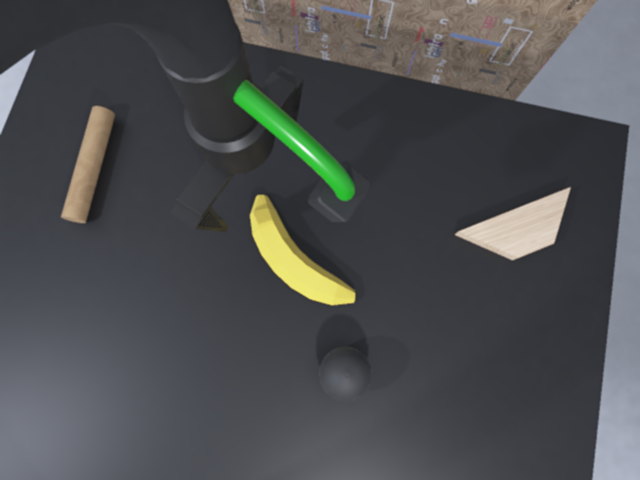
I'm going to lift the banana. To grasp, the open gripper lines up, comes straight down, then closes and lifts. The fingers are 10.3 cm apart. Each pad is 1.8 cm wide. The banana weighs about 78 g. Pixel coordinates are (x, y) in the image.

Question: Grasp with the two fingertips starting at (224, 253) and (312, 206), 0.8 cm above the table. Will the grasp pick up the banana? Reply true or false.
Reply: true
